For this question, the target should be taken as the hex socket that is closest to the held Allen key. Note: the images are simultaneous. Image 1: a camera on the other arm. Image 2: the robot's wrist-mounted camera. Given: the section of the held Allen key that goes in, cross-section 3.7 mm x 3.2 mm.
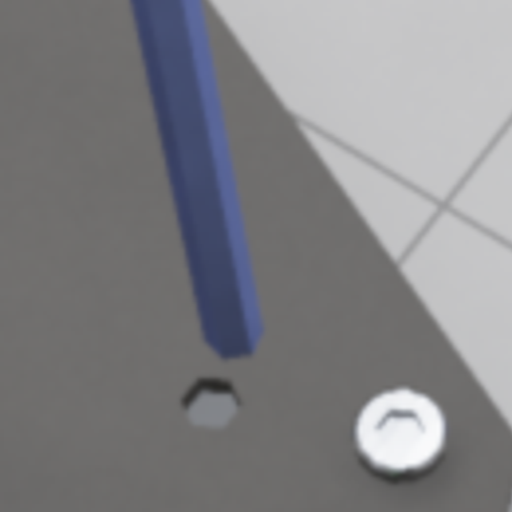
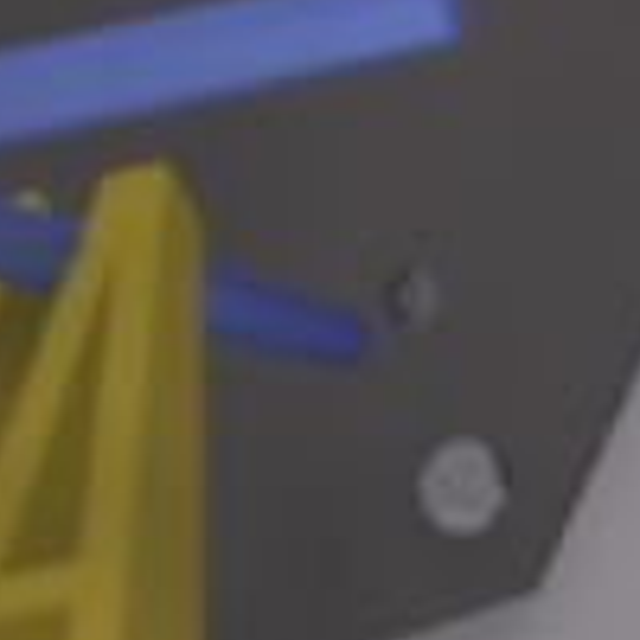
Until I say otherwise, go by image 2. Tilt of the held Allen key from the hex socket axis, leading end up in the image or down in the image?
down
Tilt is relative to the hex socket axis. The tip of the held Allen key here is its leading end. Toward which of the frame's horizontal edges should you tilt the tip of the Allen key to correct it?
Toward the top edge
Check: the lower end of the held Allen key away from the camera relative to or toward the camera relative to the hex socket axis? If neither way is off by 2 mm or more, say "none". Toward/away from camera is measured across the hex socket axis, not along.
none
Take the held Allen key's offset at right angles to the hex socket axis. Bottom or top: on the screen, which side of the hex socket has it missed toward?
bottom
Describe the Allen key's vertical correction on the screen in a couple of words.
Move it up
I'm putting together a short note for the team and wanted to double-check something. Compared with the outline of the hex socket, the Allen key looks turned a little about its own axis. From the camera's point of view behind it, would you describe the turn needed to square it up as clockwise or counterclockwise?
Clockwise
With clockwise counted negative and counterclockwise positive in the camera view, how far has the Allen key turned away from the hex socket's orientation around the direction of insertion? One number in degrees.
+15°
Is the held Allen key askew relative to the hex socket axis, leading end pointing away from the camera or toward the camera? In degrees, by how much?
away, 3°
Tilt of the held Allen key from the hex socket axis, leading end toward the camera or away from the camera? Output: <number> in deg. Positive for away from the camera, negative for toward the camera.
3
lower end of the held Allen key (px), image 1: (234, 338)
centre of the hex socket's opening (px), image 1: (211, 402)
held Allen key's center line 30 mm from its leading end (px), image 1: (173, 40)
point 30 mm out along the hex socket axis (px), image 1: (172, 172)
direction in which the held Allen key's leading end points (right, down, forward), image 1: [0.05, 0.49, 0.87]
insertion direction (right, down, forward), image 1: [0.01, 0.40, 0.92]
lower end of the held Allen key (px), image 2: (348, 341)
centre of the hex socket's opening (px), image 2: (412, 296)
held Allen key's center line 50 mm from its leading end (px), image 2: (48, 254)
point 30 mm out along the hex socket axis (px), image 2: (239, 294)
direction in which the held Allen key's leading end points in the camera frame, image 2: [0.17, 0.29, 0.94]
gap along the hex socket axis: 11.9 mm
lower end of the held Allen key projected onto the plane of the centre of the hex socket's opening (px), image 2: (411, 339)
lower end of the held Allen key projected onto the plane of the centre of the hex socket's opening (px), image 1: (246, 422)
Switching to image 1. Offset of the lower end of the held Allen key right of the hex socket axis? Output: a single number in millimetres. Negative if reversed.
2.1
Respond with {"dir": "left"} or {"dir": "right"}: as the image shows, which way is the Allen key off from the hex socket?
{"dir": "right"}
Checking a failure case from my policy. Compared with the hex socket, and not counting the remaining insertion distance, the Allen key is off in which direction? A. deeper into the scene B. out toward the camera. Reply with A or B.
B
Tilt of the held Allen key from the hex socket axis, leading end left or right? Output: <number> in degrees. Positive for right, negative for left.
2
